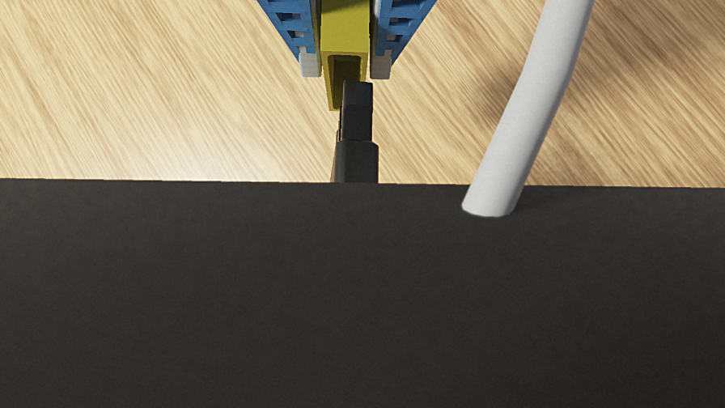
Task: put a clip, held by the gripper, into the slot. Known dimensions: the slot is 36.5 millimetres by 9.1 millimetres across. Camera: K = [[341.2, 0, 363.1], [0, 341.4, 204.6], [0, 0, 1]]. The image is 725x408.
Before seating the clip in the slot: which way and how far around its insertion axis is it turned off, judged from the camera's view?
clockwise 6°

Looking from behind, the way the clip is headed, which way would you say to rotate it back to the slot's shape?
Counterclockwise.

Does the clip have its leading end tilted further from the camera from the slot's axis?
Yes

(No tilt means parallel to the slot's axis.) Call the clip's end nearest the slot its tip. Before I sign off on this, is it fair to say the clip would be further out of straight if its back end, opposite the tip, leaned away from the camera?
No

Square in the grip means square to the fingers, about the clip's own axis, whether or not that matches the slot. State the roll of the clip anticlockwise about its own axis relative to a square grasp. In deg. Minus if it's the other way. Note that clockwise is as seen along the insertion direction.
-6

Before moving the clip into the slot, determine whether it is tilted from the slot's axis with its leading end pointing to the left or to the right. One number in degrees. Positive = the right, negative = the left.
1

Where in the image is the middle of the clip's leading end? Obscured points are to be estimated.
[352, 112]

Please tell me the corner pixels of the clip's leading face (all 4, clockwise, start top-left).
[344, 79], [373, 82], [358, 136], [335, 134]

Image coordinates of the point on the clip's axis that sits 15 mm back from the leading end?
[350, 156]

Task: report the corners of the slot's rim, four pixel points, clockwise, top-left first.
[326, 54], [362, 55], [358, 110], [333, 109]

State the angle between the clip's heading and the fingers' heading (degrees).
54

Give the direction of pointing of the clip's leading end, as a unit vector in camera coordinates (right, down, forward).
[0.02, -0.96, 0.27]

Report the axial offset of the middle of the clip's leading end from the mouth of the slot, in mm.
7.3

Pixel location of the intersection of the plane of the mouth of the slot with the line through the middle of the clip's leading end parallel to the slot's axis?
[352, 89]

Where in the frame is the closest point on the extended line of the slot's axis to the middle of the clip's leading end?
[344, 109]

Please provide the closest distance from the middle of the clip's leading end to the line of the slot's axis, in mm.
2.8
